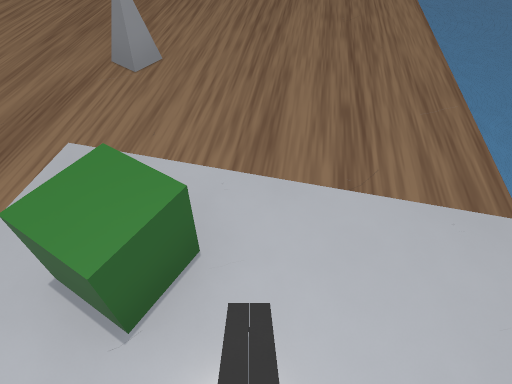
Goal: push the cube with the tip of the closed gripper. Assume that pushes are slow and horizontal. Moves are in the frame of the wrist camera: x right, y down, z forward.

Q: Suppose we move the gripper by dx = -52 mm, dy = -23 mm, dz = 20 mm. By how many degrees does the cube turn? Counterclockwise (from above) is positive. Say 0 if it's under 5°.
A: 0
